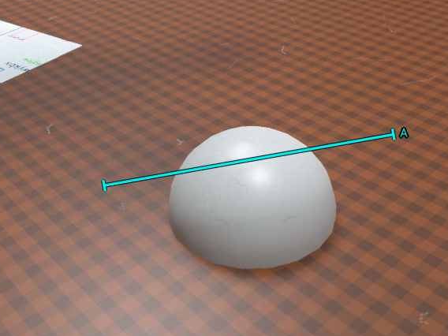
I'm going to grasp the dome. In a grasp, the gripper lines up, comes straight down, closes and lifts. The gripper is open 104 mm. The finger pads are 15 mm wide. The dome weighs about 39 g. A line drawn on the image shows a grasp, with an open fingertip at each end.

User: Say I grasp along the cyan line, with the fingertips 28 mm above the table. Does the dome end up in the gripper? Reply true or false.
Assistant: false
